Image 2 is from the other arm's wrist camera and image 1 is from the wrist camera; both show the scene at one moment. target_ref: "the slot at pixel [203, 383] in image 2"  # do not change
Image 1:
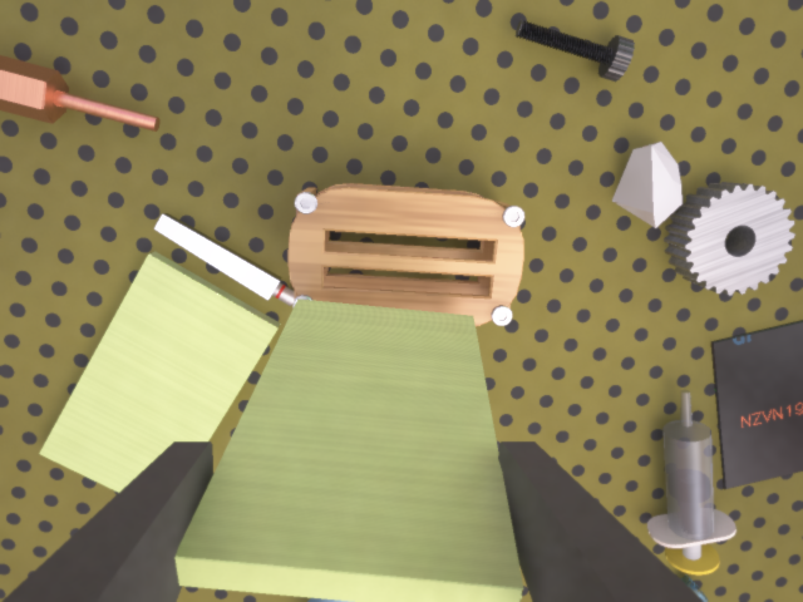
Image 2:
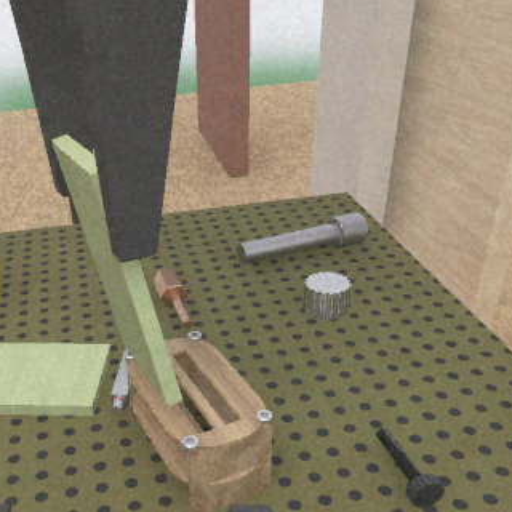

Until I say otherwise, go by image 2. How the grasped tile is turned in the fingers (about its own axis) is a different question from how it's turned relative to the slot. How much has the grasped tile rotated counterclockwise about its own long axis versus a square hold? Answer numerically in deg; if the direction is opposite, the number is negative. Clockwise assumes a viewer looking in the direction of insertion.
-2
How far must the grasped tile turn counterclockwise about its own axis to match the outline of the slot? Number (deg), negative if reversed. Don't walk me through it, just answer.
1
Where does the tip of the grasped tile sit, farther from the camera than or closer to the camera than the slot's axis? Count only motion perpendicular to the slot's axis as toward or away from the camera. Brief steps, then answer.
Tip at (151, 370), slot at (203, 383)
Gap along the axis ≈ 9.9 mm
Pushed straight in, it lands at (153, 388)
Its miss has a component of 1.7 px closer to the camera
Scale that way ≈ 1.42 px/mm
Offset = 1.7 / 1.42 = 1.2 mm
Final answer: Closer
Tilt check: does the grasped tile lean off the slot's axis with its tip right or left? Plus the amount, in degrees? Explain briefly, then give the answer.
Tip at (151, 370)
50 mm back along its center line: (117, 270)
If it were straight, that would be at (141, 266)
The difference has a component of 24.5 px left
At about 2.6 px/mm, that's 24.5 / 2.6 = 9.4 mm
Its tail end leans asin(9.4 / 50) = 11° that way, so its tip points right
Final answer: Right, 11 degrees
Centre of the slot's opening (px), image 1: (410, 246)
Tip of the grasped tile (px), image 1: (385, 316)
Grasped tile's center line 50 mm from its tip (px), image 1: (372, 410)
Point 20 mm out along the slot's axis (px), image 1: (415, 258)
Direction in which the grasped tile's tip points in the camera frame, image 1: [0.03, -0.42, 0.91]
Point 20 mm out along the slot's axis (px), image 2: (202, 346)
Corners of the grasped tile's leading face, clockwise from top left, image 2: (124, 344), (137, 338), (183, 400), (168, 407)
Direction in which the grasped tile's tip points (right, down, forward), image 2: [0.25, 0.79, 0.56]
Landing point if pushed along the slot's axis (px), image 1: (384, 307)
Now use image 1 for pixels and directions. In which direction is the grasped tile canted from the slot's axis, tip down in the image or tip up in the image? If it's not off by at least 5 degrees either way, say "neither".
Up
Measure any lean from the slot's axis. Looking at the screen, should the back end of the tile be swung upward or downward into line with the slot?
upward
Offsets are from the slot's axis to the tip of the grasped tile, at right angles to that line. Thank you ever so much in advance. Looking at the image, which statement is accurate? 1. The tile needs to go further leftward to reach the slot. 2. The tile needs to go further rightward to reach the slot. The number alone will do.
2
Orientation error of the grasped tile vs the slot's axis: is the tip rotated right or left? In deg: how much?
Right, 5 degrees
